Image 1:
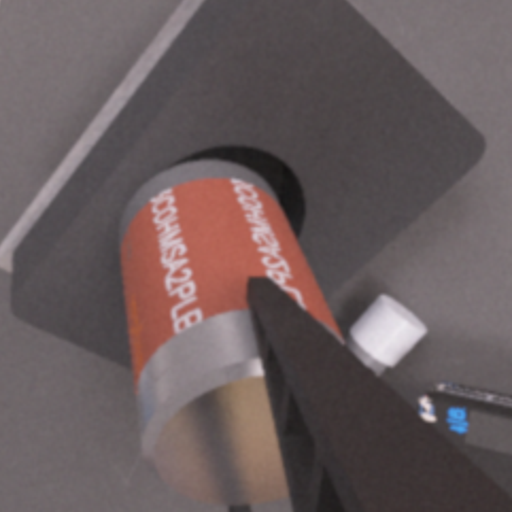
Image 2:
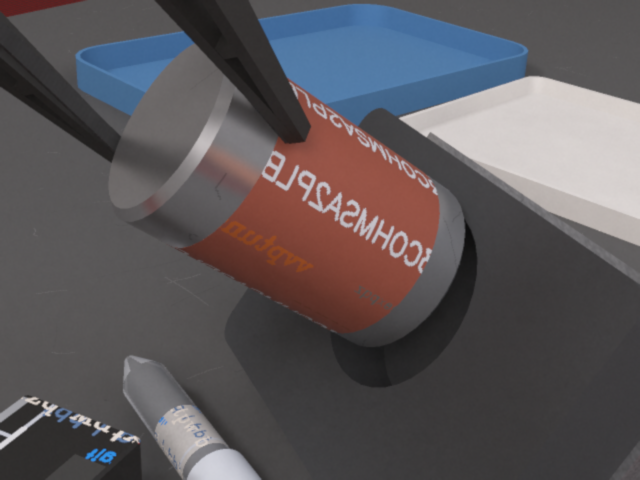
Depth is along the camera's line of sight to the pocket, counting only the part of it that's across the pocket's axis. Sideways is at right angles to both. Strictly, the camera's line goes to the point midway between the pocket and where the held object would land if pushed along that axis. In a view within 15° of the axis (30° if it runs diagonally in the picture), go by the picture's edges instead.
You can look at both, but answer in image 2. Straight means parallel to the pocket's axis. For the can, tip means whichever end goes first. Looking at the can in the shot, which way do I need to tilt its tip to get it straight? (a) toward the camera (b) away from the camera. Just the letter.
b
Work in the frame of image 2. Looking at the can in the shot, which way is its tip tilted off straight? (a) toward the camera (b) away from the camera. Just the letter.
a
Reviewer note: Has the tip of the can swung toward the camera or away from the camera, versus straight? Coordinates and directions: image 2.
The tip has swung 2.6° toward the camera.
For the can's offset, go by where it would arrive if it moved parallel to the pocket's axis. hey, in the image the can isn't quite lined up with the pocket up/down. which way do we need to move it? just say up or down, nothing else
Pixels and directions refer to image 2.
down
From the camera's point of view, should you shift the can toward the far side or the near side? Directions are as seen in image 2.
The near side
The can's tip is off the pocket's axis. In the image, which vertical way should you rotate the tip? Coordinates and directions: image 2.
Up
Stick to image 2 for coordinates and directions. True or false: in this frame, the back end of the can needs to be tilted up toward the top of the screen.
False
